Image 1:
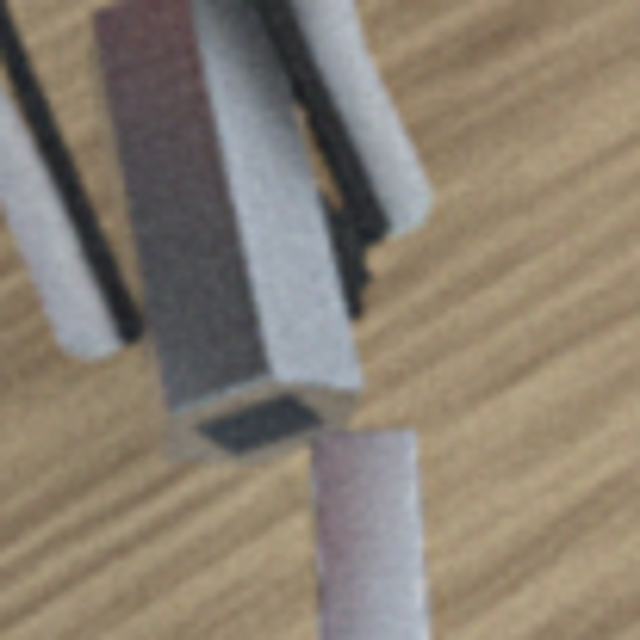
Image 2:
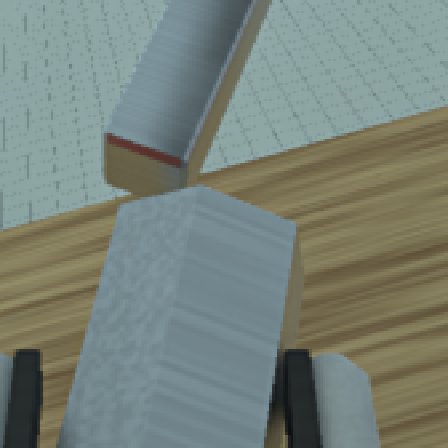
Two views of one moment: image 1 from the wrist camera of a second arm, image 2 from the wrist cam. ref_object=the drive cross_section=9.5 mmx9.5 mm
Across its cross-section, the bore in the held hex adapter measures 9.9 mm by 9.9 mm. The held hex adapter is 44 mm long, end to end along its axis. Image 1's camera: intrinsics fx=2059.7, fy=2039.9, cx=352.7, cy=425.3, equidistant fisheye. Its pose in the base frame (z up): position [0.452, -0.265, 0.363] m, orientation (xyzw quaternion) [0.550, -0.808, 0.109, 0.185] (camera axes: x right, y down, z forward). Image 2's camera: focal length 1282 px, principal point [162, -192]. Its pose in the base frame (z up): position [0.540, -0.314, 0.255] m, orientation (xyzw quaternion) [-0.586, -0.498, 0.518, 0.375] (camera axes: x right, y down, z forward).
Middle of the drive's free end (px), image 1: [363, 445]
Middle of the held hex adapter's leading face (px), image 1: [261, 425]
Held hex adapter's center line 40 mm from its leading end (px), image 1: [183, 67]
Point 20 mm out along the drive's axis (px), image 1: [351, 249]
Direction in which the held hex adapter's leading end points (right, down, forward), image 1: [0.21, 0.90, -0.38]
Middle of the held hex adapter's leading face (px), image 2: [213, 239]
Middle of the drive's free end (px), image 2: [141, 176]
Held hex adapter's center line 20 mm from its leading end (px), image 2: [173, 440]
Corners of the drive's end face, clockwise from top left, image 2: [105, 142], [179, 168], [177, 210], [106, 184]
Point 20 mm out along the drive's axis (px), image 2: [60, 353]
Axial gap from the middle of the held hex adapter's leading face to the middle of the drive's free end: 3.1 mm
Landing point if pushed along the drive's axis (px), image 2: [224, 213]
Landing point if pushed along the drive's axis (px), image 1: [262, 456]
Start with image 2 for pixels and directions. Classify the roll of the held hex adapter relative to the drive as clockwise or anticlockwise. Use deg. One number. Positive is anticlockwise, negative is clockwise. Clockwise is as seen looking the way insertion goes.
-20.1
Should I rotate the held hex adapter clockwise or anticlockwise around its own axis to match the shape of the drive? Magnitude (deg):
Anticlockwise, 20.1°
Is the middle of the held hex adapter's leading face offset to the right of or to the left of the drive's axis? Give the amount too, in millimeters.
Right, 9.2 mm
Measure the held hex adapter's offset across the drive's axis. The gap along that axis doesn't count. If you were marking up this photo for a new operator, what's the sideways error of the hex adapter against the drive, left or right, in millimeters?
Right, 9.2 mm
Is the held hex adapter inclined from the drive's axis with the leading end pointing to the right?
No
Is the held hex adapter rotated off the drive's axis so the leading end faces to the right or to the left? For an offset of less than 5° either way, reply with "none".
Left
